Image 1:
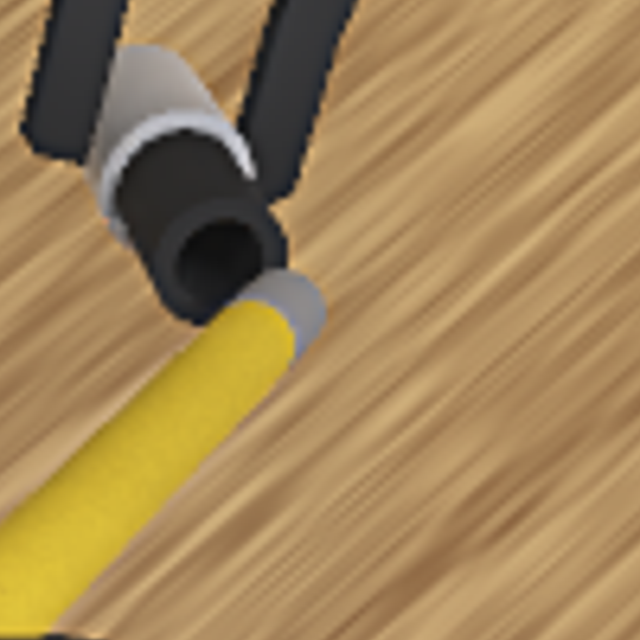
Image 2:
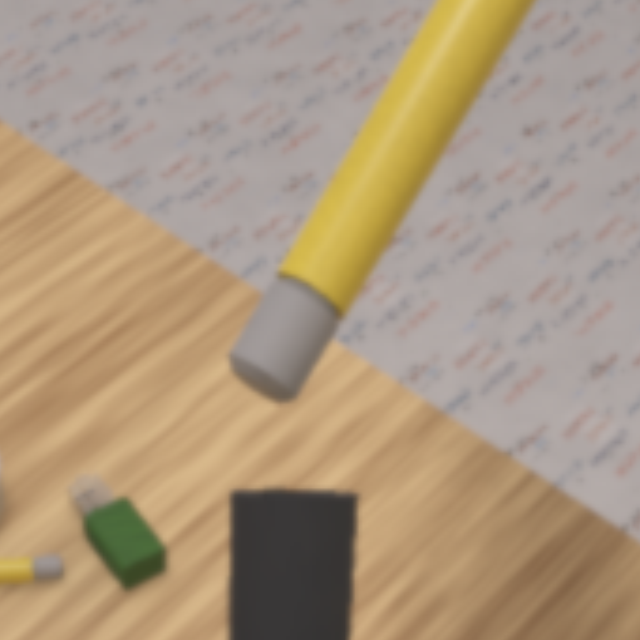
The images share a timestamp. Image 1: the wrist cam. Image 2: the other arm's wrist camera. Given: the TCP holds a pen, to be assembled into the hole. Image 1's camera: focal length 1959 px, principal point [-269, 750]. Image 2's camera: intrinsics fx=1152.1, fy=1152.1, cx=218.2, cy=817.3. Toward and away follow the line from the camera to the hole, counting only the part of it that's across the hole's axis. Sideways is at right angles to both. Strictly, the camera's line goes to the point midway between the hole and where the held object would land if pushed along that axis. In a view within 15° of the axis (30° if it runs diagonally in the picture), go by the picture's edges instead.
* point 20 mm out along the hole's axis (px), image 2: [302, 272]
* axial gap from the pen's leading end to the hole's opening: 9.8 mm
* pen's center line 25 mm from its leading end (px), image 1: [187, 409]
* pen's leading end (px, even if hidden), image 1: [287, 307]
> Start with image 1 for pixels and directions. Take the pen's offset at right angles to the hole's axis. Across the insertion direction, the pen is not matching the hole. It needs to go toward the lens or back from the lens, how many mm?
Toward the lens, 2.8 mm.
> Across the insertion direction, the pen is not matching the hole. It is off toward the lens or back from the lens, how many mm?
Back from the lens, 2.8 mm.
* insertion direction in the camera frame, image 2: [-0.02, 0.94, 0.33]
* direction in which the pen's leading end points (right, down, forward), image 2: [-0.53, 0.83, 0.16]
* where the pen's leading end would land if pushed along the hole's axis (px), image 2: [253, 492]
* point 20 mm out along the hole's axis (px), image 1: [268, 347]
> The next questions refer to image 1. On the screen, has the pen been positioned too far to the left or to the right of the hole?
It has been positioned too far to the right.
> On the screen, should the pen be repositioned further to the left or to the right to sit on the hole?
It should be repositioned further to the left.
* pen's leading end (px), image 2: [256, 387]
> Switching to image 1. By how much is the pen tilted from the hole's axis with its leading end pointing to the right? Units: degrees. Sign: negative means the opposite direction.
26
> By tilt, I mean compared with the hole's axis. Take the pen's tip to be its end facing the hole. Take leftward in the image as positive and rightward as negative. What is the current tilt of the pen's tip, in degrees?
-26°
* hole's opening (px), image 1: [220, 263]
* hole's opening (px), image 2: [294, 492]
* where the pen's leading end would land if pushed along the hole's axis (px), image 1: [262, 268]
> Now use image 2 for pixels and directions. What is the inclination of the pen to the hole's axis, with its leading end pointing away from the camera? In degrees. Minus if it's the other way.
-10
